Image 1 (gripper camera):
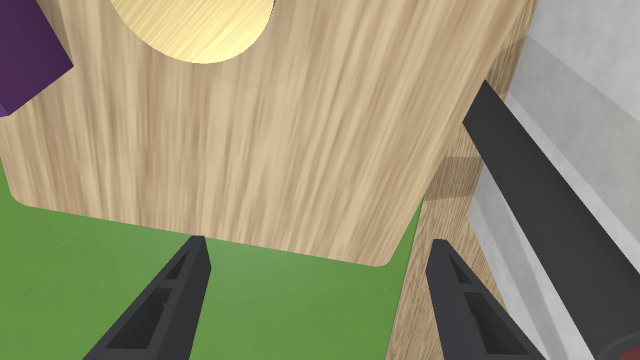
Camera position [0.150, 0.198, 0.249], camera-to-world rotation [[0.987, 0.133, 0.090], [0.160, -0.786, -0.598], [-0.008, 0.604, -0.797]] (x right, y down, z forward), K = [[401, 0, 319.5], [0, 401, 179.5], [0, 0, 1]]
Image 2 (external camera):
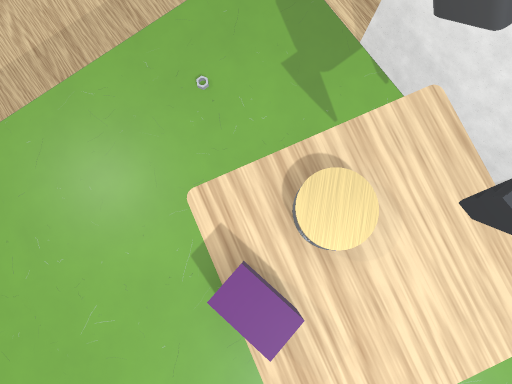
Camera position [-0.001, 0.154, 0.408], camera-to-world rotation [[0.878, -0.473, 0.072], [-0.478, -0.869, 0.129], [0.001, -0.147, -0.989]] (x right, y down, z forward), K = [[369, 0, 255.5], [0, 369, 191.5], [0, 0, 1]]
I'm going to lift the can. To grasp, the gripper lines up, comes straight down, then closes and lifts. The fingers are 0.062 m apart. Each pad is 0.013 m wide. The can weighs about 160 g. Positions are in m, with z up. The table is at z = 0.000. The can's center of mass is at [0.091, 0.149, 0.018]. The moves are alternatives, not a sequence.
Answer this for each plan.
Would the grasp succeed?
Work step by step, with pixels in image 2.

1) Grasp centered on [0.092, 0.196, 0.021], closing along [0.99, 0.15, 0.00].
Open fingertips: [290, 187] and [335, 153]
Their height above the table: 0.021 m
Way in: clear.
The fingers overlap it by 0.014 m from their tips.
They only catch its edge, so the first finger pushes it aside.
Answer: No

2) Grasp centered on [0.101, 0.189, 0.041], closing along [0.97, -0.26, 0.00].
Open fingertips: [297, 174] and [355, 160]
Their height above the table: 0.041 m
Way in: clear.
Between the pads: nothing. They close 0.006 m short of it.
Answer: No
